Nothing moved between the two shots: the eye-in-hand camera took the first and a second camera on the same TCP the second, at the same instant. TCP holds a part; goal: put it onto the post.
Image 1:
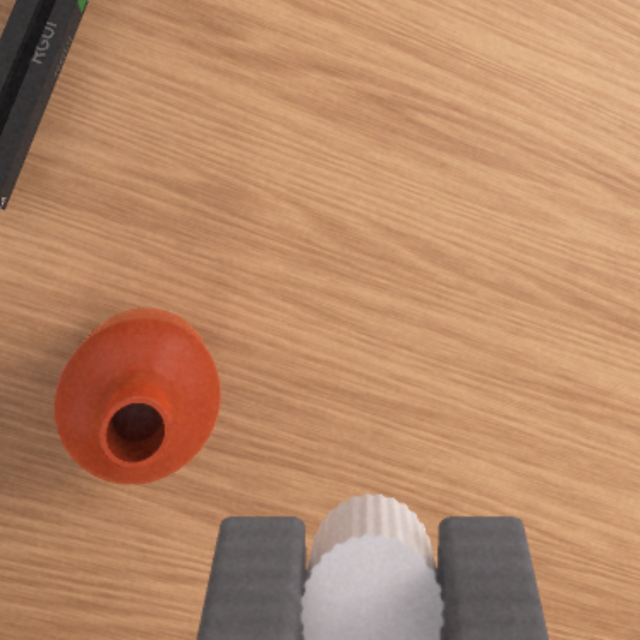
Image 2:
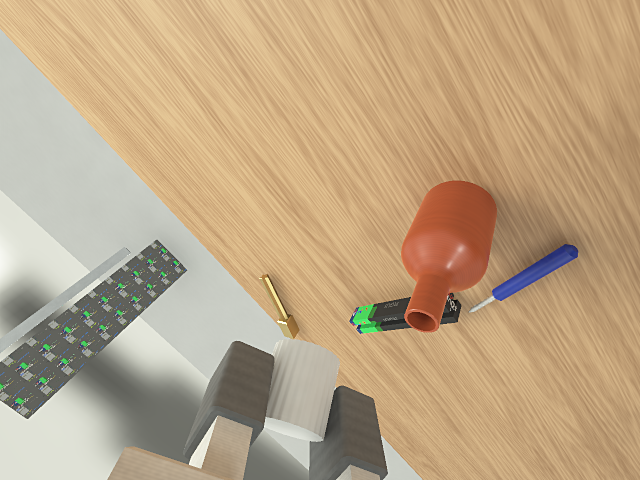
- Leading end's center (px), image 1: [371, 558]
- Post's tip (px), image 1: [135, 432]
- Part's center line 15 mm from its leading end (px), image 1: [372, 605]
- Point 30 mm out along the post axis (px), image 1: [130, 477]
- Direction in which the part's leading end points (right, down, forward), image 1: [0.00, 0.17, 0.99]
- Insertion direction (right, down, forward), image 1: [-0.25, 0.16, 0.96]
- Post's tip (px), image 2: [421, 321]
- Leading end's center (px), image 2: [307, 354]
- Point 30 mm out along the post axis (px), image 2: [395, 400]
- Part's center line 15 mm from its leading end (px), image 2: [288, 420]
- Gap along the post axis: 40.1 mm
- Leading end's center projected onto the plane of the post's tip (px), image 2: [366, 251]
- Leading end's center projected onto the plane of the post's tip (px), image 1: [315, 480]
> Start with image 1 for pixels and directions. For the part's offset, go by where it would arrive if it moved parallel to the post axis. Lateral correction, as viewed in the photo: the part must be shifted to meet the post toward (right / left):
Left
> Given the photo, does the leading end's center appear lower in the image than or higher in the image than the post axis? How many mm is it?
Lower, 9.9 mm
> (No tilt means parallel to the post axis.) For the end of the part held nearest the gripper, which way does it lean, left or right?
left
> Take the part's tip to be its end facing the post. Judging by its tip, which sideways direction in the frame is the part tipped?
Right
